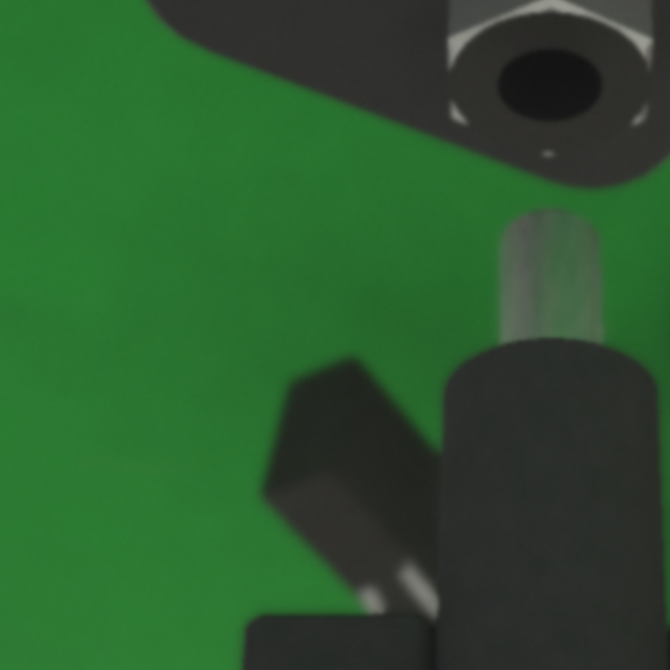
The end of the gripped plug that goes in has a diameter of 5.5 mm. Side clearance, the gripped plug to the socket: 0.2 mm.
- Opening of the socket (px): (549, 85)
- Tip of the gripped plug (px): (550, 229)
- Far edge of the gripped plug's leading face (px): (550, 250)
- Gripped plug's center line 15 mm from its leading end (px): (551, 464)
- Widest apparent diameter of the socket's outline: 105 px
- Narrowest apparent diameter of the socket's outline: 73 px
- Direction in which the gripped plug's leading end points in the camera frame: [0.00, -0.89, 0.45]
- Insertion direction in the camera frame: [0.00, -0.89, 0.45]
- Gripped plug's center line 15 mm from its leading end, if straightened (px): (551, 464)
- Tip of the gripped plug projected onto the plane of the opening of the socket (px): (549, 118)
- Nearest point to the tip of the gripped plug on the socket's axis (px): (550, 198)
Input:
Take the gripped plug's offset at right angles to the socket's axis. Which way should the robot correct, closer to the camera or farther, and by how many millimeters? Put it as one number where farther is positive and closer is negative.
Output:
-2.8 mm
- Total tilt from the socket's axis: 0 deg
